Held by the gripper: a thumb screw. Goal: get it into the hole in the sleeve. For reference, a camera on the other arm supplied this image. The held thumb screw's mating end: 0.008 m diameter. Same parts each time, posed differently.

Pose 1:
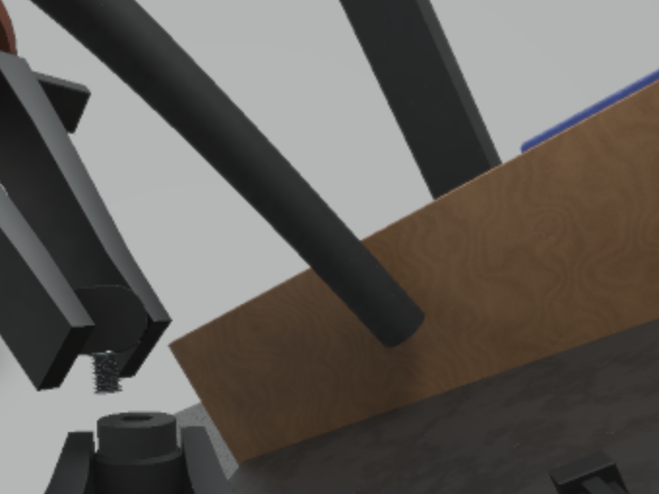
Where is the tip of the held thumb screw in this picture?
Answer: (108, 392)
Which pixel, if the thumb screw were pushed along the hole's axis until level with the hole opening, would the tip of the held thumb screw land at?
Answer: (109, 419)
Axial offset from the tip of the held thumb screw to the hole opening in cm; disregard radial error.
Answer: 0.7 cm

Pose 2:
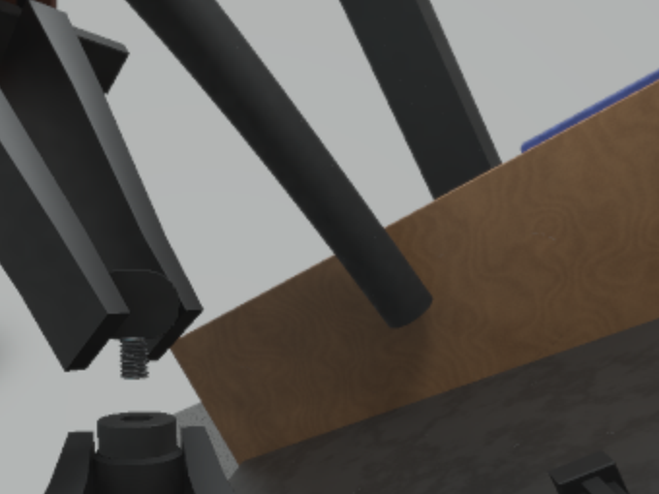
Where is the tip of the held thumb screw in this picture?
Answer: (134, 377)
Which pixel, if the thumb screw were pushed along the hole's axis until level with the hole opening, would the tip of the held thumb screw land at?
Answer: (136, 418)
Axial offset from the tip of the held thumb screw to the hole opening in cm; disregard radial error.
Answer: 1.1 cm

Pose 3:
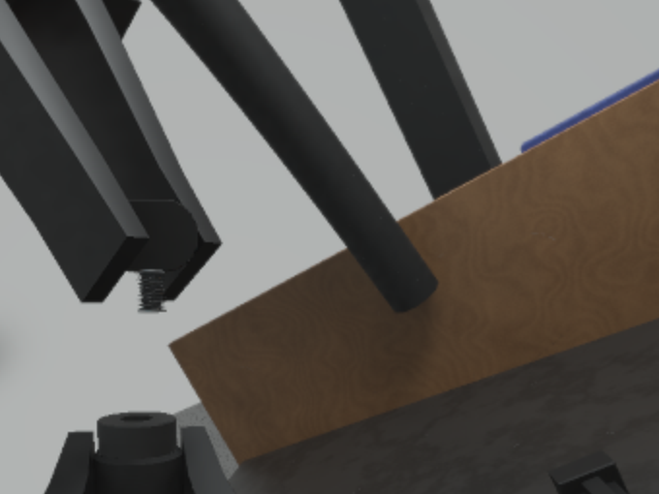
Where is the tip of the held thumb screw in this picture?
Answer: (151, 312)
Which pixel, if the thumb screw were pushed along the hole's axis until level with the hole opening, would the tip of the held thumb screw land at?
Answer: (156, 417)
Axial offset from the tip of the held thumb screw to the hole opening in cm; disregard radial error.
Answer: 2.8 cm

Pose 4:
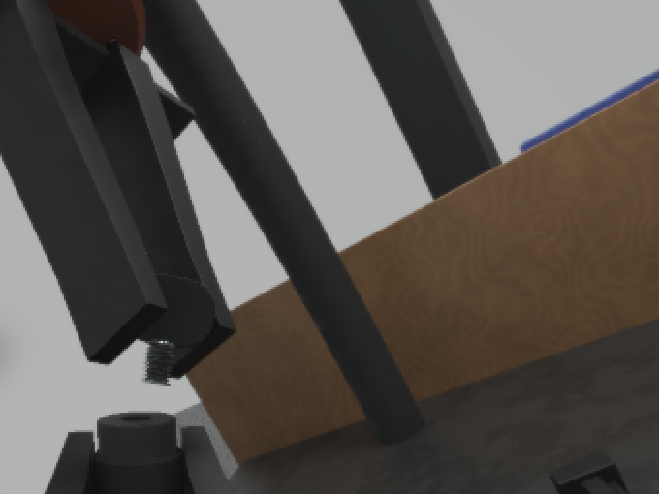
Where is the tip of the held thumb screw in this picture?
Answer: (155, 383)
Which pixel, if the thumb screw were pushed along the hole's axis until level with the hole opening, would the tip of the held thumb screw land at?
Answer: (157, 421)
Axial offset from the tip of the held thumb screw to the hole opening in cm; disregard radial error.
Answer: 1.0 cm

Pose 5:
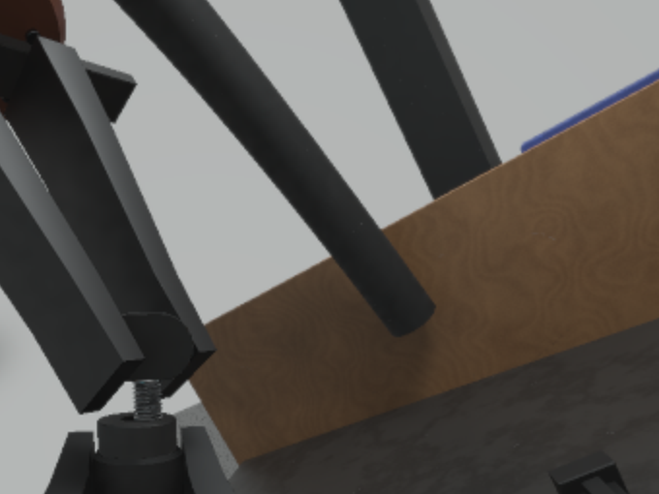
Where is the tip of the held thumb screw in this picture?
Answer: (148, 418)
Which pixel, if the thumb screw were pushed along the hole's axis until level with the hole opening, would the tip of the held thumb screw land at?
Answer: (148, 419)
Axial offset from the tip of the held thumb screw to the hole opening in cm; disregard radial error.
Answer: 0.0 cm

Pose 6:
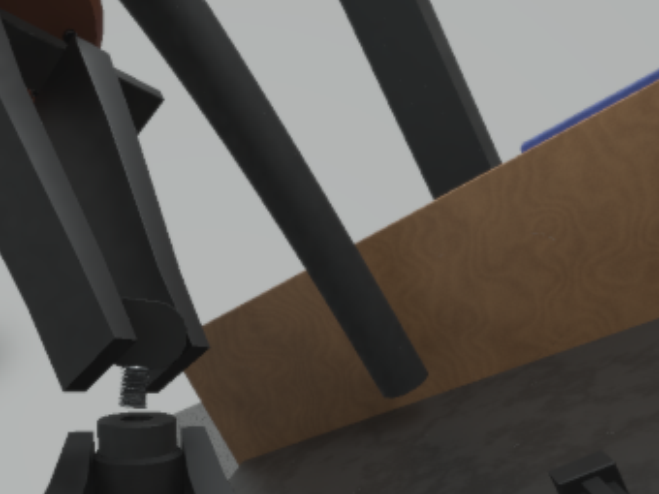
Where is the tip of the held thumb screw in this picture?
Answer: (132, 406)
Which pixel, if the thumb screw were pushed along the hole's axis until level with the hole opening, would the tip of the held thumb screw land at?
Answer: (133, 421)
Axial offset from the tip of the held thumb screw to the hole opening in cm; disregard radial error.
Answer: 0.4 cm

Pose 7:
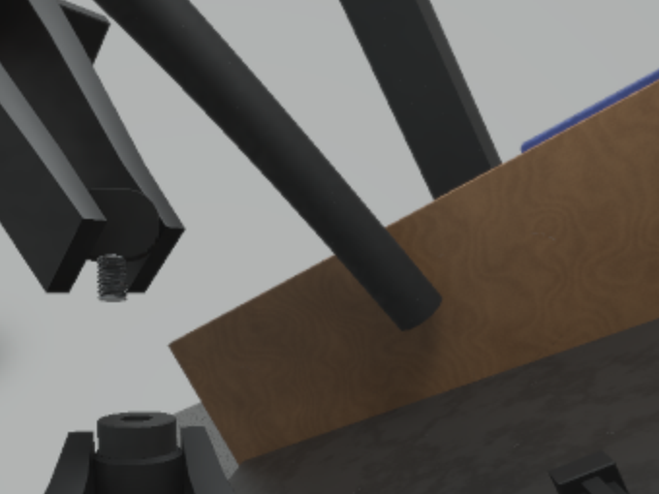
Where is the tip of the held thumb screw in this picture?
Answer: (112, 300)
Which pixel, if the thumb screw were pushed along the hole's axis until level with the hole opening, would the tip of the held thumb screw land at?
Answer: (118, 419)
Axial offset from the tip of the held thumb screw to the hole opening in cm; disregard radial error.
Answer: 3.1 cm

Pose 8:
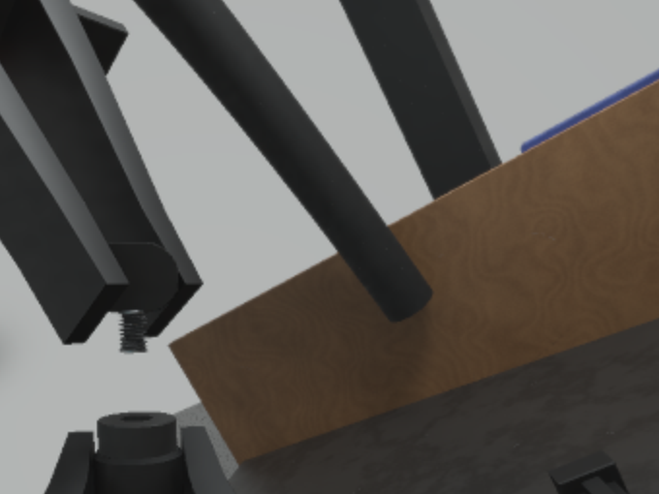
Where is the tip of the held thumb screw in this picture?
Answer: (133, 351)
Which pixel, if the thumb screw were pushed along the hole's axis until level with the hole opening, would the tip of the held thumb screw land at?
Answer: (136, 418)
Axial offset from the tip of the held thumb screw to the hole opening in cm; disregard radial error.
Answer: 1.8 cm
